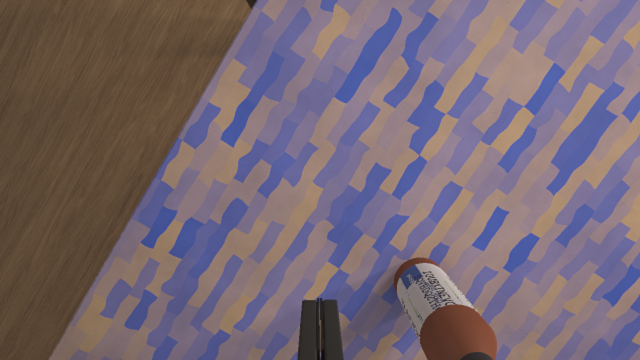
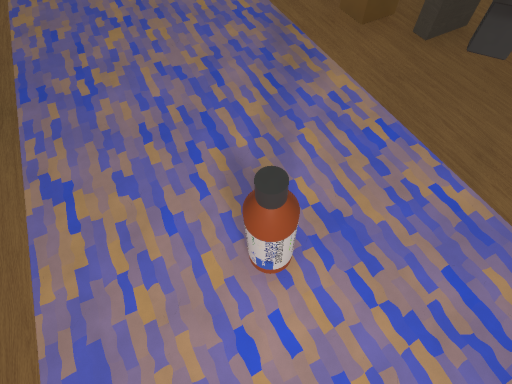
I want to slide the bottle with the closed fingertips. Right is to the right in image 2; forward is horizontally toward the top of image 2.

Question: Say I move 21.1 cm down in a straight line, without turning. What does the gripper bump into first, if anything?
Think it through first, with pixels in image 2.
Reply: Path of the gripper's tip: (485, 51) to (381, 211)
Height above the table: 23.4 cm to 2.3 cm
Nothing is in the way.
Answer: Nothing
